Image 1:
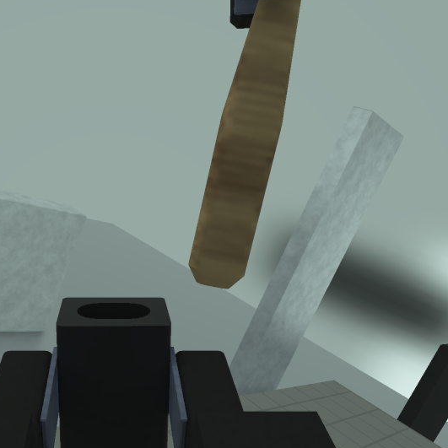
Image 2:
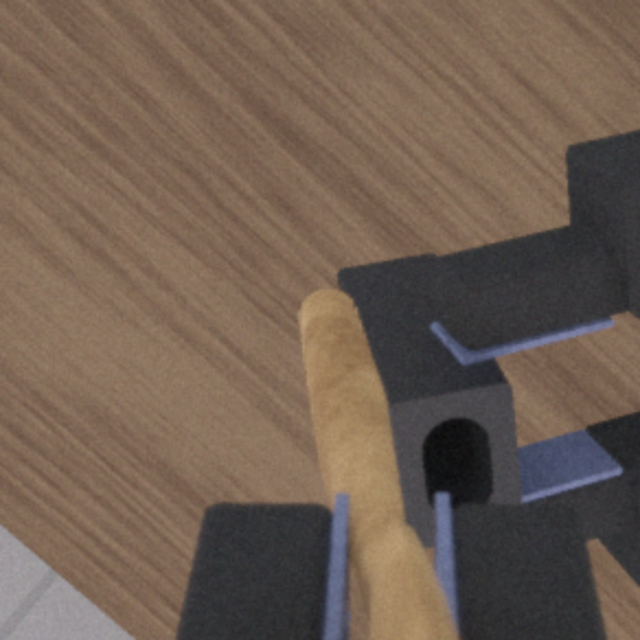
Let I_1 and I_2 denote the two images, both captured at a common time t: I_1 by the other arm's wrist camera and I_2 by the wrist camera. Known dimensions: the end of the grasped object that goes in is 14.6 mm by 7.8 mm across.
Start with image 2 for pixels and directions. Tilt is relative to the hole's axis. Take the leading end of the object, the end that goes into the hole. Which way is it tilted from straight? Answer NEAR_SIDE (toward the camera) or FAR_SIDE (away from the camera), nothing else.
FAR_SIDE
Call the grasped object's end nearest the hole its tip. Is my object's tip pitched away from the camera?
Yes.
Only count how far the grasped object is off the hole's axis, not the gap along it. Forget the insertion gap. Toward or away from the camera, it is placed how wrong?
Too much toward the camera
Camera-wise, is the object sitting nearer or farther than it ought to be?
nearer
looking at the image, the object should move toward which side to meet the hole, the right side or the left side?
the right side
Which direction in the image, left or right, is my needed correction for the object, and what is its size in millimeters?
Right, 10 mm
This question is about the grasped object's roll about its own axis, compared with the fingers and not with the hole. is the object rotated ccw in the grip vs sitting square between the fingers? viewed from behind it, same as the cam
yes
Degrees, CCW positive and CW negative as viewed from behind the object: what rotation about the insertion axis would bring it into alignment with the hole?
2°
